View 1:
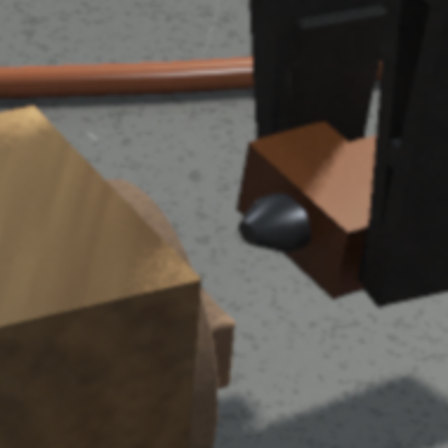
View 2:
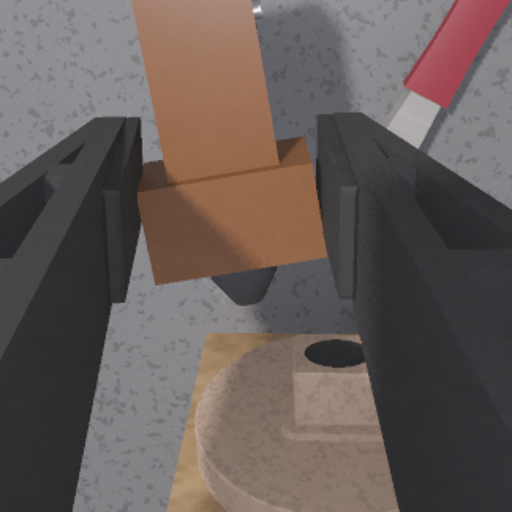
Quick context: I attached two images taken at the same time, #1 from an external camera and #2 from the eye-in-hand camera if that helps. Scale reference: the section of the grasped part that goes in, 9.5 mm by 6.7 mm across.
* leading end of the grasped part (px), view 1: (247, 233)
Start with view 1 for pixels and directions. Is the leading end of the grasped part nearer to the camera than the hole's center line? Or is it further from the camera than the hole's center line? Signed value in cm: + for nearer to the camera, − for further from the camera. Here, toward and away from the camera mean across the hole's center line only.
-0.69
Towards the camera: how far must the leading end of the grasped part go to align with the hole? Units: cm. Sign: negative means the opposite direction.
0.69
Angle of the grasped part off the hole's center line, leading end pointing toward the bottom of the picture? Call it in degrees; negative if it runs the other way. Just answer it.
3
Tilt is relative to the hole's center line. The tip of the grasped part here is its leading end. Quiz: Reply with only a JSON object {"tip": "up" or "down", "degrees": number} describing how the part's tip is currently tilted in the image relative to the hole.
{"tip": "down", "degrees": 3}
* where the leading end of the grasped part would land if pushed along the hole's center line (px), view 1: (169, 250)
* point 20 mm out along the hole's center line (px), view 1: (341, 298)
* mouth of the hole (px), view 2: (337, 353)
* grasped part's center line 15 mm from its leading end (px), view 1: (335, 207)
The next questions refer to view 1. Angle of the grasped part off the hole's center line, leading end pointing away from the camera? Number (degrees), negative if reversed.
-6
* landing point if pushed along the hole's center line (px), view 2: (252, 373)
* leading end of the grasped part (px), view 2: (249, 299)
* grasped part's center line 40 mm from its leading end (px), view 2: (197, 21)
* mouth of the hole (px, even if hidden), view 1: (210, 330)
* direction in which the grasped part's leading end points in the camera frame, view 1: [-0.84, 0.32, -0.44]
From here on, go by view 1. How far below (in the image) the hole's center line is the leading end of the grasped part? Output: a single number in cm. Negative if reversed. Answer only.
-1.13
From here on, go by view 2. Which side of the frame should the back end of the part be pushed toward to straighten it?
Right
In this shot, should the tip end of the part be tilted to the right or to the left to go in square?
It should be tilted to the left.
